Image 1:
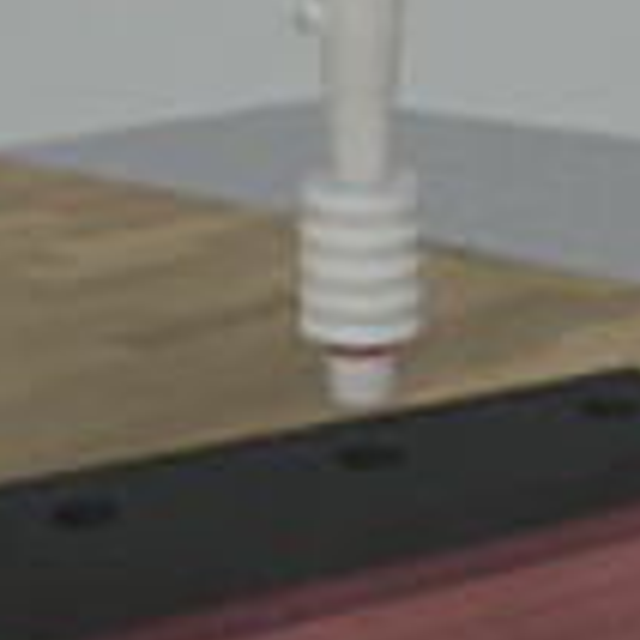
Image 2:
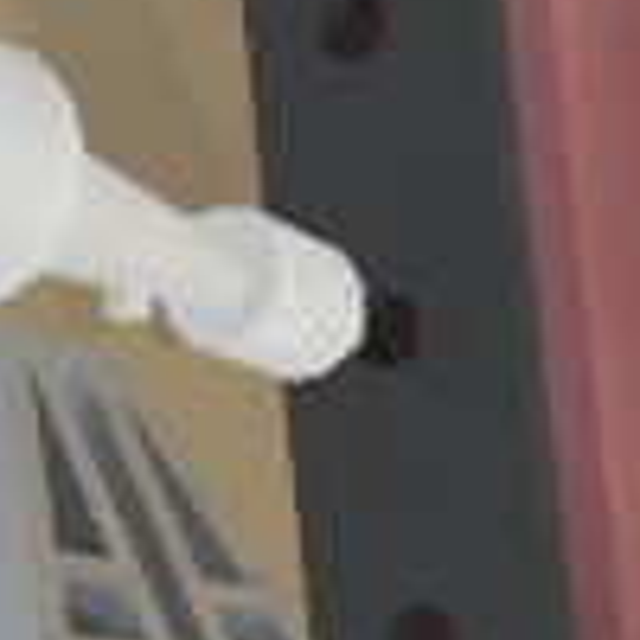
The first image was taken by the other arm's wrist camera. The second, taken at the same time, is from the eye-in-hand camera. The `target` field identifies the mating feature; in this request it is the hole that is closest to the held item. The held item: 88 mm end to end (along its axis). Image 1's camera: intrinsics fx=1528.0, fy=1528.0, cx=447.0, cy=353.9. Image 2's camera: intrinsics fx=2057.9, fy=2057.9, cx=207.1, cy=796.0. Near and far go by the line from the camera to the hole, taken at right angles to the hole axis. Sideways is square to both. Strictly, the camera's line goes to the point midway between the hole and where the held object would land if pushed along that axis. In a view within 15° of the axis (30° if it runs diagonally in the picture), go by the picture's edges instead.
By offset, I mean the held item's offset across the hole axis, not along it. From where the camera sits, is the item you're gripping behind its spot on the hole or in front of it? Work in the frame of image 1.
Behind
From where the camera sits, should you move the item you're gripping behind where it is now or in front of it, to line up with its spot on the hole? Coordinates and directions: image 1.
In front
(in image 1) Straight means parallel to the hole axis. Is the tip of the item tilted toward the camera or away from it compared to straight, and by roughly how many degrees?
Away from the camera, 3°
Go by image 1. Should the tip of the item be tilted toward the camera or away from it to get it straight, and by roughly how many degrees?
Toward the camera, 3°
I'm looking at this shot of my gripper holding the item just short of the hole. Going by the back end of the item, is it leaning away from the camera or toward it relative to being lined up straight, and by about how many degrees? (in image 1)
Toward the camera, 3°
